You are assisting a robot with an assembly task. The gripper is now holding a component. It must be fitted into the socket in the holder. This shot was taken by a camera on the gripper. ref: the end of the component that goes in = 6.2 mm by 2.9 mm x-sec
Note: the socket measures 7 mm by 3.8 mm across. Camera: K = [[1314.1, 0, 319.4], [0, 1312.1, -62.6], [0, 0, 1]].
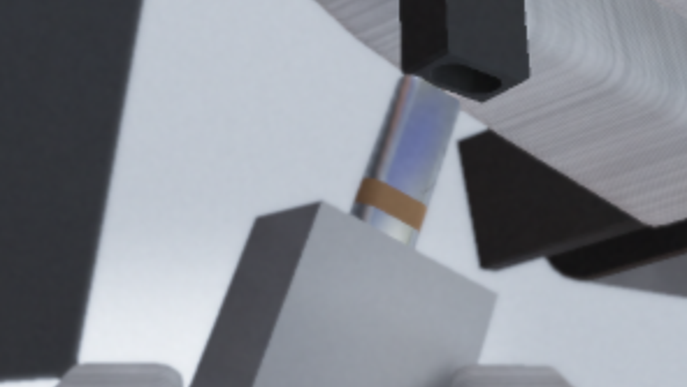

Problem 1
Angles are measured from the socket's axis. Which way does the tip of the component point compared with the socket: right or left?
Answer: Right
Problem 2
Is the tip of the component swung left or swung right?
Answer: It's swung right.
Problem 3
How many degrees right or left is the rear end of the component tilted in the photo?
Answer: 19° left.
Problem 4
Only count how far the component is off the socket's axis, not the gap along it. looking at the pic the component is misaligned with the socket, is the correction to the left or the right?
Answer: to the right
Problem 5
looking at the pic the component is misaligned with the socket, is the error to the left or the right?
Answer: to the left
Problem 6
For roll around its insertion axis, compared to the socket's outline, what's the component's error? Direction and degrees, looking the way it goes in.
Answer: Counterclockwise 7°
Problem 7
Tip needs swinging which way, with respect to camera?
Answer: Away from the camera.
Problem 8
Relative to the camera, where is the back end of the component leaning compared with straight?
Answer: Away from the camera
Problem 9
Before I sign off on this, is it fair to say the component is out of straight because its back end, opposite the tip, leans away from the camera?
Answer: Yes
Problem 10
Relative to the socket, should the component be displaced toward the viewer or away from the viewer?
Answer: Away from the viewer
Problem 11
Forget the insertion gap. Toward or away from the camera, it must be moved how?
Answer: Away from the camera
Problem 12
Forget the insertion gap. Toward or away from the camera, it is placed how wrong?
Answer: Too much toward the camera
